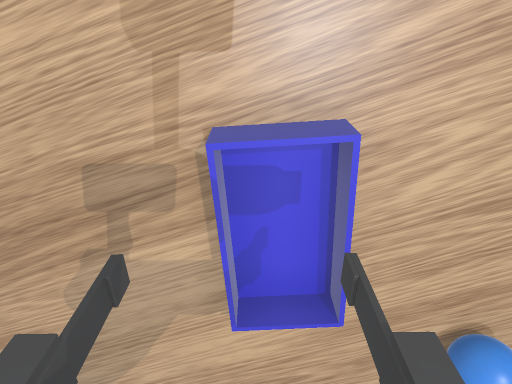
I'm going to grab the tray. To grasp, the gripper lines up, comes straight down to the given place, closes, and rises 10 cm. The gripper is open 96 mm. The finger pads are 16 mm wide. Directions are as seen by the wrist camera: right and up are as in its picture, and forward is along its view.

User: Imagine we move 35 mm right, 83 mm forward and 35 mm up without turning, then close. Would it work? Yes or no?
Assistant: No

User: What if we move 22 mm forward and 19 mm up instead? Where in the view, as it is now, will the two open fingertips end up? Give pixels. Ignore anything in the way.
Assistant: (144, 221) and (330, 219)

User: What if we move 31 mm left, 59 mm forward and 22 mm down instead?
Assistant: (116, 280) and (268, 279)
